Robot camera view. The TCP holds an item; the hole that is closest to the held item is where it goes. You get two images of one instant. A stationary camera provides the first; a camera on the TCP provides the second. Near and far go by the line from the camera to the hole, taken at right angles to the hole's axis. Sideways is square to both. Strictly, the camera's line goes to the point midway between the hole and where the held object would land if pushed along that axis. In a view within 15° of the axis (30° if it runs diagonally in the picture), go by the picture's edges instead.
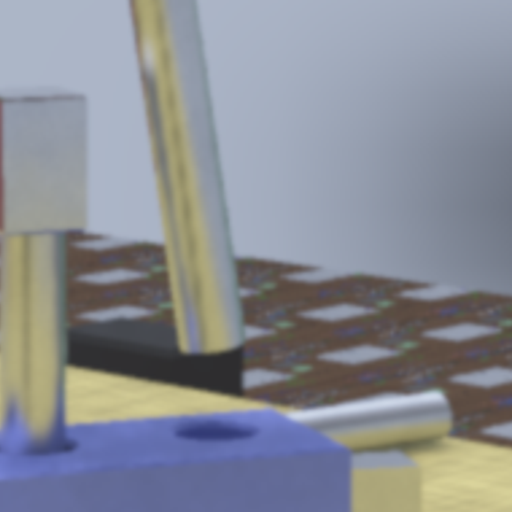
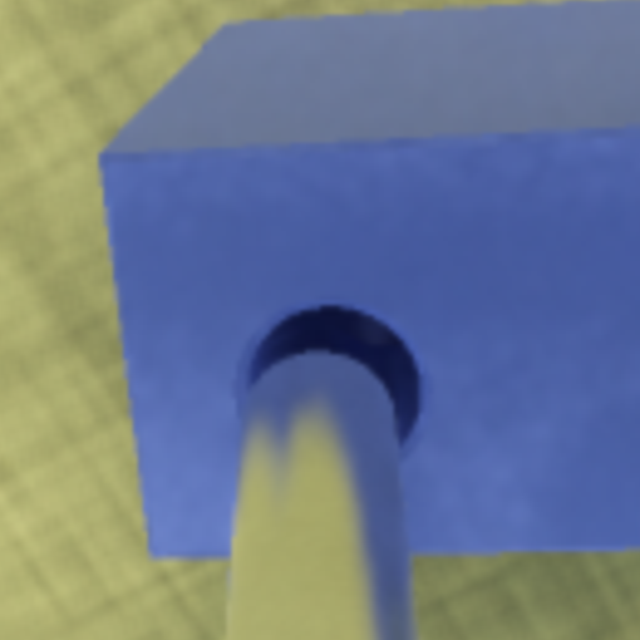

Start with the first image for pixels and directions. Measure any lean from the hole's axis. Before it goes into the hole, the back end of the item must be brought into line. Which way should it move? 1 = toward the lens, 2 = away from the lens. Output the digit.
2

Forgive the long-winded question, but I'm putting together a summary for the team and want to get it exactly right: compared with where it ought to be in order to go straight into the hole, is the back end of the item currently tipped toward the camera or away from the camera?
Toward

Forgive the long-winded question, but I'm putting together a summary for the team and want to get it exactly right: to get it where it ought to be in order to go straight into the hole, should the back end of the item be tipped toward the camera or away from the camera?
Away

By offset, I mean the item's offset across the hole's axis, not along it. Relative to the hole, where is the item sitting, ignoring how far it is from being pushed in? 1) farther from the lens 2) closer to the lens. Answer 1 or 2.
2

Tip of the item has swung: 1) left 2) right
2

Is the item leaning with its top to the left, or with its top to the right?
Top to the left

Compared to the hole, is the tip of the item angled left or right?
Right.
